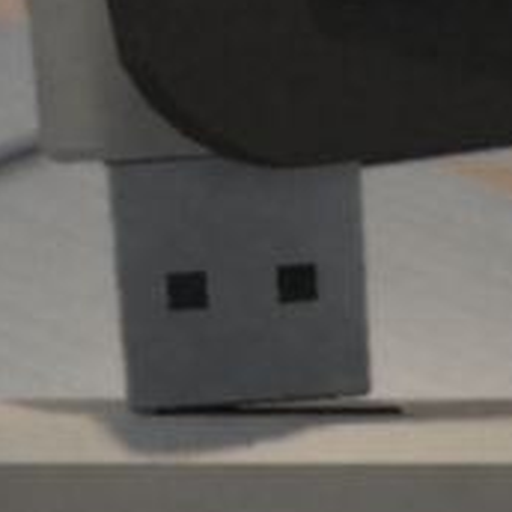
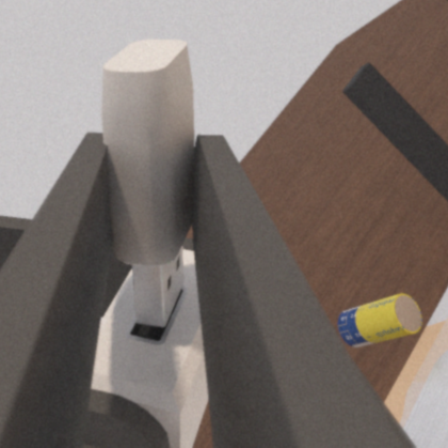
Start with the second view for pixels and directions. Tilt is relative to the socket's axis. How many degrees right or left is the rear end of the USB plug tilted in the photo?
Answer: 2° left.
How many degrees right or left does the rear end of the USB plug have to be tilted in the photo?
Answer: 2° right.
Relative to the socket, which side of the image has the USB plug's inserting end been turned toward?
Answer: Right
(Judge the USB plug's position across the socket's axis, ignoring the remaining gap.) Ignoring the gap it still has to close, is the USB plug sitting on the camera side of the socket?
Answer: No
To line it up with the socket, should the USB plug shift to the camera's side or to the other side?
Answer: the camera's side
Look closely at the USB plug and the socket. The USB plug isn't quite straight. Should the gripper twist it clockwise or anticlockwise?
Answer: clockwise
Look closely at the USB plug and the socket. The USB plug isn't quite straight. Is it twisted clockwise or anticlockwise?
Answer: anticlockwise
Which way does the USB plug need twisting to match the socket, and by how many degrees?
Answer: Clockwise, 3°
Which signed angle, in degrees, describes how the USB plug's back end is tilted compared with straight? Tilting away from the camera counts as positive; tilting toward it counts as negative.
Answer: +5°
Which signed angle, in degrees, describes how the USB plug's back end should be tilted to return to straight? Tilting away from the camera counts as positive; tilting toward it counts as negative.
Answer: -5°
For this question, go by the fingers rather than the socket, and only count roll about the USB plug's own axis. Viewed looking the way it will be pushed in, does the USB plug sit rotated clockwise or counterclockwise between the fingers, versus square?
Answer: clockwise
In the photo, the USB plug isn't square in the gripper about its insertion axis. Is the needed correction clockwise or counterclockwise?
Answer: Counterclockwise
